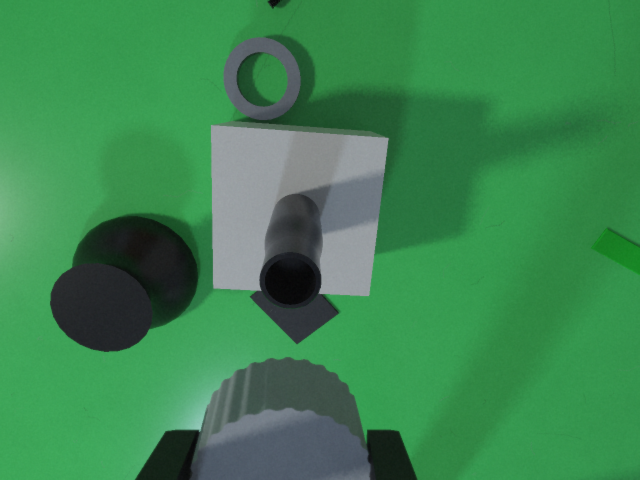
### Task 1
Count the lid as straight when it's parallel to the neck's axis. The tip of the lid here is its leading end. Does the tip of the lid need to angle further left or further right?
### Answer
Further right
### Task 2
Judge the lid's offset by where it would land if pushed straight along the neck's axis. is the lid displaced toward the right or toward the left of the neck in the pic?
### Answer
toward the right
